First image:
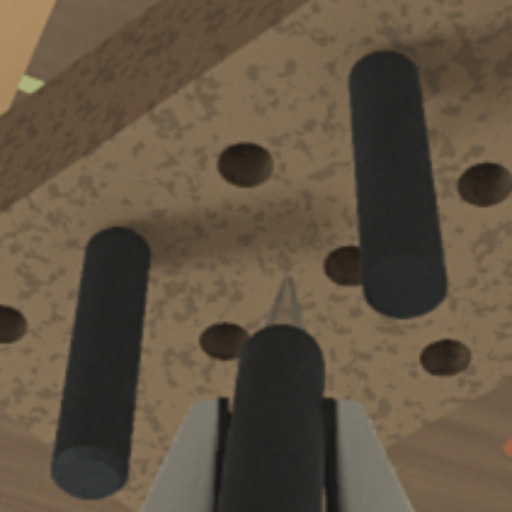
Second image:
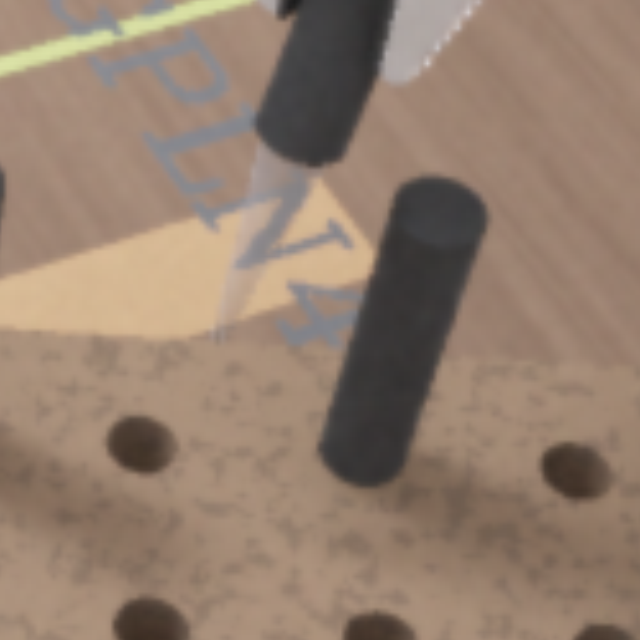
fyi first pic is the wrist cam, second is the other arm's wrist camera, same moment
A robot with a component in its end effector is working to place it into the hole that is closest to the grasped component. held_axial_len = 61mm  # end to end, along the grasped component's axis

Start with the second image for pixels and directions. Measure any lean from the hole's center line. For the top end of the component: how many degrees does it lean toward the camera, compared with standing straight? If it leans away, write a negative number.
-20°

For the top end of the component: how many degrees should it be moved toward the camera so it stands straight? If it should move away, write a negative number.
+20°

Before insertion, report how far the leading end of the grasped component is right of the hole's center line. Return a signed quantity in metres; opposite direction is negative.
0.0047

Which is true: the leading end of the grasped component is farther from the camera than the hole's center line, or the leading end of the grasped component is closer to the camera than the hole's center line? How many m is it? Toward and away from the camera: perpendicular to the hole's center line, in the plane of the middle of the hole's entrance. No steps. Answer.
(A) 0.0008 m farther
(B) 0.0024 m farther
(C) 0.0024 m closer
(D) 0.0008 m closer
C

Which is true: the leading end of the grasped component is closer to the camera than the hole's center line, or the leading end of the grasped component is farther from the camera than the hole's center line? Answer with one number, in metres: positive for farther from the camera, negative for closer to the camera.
-0.0024

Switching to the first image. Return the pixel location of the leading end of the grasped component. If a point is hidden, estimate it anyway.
(288, 281)

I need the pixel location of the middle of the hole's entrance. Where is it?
(245, 165)

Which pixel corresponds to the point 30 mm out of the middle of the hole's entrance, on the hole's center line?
(241, 331)

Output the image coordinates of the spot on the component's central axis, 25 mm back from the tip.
(280, 373)

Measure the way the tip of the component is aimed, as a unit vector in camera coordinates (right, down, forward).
[0.04, -0.23, 0.97]

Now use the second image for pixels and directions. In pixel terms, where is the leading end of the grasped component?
(217, 340)

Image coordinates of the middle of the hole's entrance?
(142, 444)

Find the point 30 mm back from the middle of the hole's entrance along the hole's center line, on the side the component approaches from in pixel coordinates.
(186, 252)

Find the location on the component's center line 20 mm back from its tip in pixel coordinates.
(288, 164)

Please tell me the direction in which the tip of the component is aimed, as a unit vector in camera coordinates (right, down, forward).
[-0.26, 0.84, 0.48]

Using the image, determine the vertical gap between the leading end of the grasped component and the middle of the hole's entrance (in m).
0.0216

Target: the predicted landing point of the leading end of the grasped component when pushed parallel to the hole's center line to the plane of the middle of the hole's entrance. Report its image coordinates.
(183, 474)

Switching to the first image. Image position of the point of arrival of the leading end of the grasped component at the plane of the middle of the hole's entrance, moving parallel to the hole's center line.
(287, 166)

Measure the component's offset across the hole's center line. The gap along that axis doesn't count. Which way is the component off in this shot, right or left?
It's off to the right.

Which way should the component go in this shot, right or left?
It should go left.
